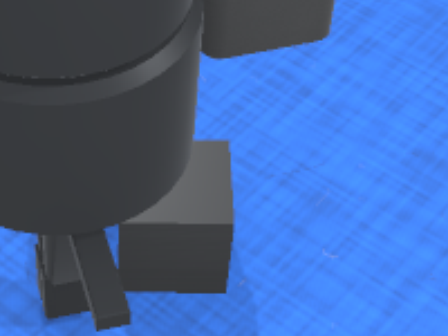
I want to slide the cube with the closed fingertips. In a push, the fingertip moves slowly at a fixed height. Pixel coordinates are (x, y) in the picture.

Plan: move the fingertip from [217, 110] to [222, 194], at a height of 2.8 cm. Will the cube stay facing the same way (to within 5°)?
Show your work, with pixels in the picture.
In the picture, it goes mostly down.
The center of mass is at [173, 216]. Projected to the push's height, it's at [174, 195].
The push's line passes right of the center of mass.
Pushing down, right of the center of mass, turns it clockwise.
Answer: No
